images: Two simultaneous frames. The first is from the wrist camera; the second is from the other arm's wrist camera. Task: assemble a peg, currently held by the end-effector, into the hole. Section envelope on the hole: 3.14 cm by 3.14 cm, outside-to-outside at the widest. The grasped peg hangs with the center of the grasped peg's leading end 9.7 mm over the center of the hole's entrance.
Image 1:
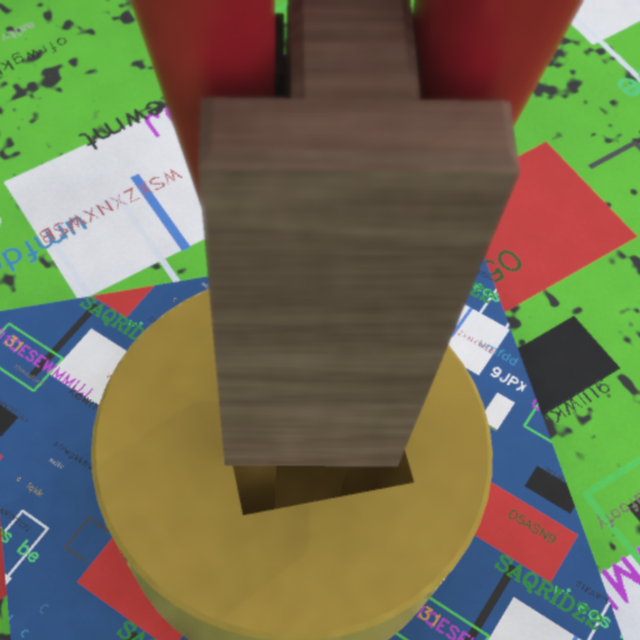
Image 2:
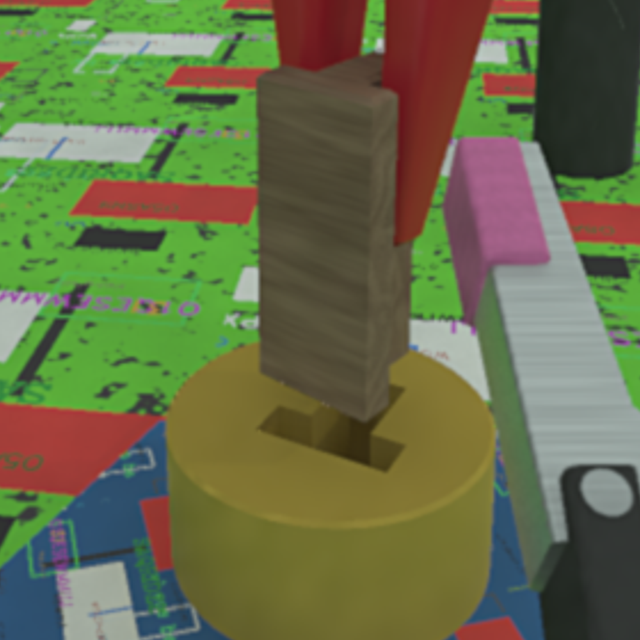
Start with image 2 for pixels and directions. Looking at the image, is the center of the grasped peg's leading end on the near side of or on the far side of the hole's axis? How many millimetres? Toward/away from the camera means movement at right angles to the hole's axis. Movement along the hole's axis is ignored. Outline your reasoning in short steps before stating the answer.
Image 2: tip at x=350, y=373, hole at x=349, y=413
Image 1: tip at x=309, y=392, hole at x=310, y=420
Let g be the gap along the axis, d the offset away from image 2's camera, and s the offset to the right in image 2
s ≈ 0.0 mm
In image 2 it looks 8.7 mm out along the axis: 0.83 g + 0.56 d = 8.7
In image 1 it looks -0.7 mm across the axis (right is positive): -0.69 d + 0.72 s = -0.7
Solving: g = 9.8 mm, d = 1.0 mm
=> far side, 1.0 mm

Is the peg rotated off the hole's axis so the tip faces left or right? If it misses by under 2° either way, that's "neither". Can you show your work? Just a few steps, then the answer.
Tip at x=350, y=373
50 mm back along its center line: x=353, y=166
If it were straight, that would be at x=351, y=166
The difference has a component of 2.6 px right
At about 4.78 px/mm, that's 2.6 / 4.78 = 0.5 mm
Its rear end leans asin(0.5 / 50) = 1° that way, so its tip points left
=> neither

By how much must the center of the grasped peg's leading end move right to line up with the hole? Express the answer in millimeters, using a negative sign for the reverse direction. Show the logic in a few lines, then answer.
Tip at x=350, y=373, hole at x=349, y=413
Gap along the axis ≈ 9.7 mm
Pushed straight in, it lands at x=350, y=410
Its miss has a component of 0.2 px right
Scale that way ≈ 4.45 px/mm
Offset = 0.2 / 4.45 = 0.0 mm
=> 0.0

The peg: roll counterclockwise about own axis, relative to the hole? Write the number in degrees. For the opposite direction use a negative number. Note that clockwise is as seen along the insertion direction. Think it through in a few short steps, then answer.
Across its tip, its midline runs from x=303, y=352 to x=399, y=395
Matched to the hole, that would run from x=297, y=357 to x=405, y=389
So it's rolled about 12° clockwise
=> -12
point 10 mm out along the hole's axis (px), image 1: x=313, y=396
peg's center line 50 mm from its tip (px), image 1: x=334, y=197
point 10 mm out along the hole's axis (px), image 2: x=350, y=375
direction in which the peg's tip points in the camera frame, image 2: [0.02, 0.95, 0.31]
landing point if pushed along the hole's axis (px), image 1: x=306, y=416

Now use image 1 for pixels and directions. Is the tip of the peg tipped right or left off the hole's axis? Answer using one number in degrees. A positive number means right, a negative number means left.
0
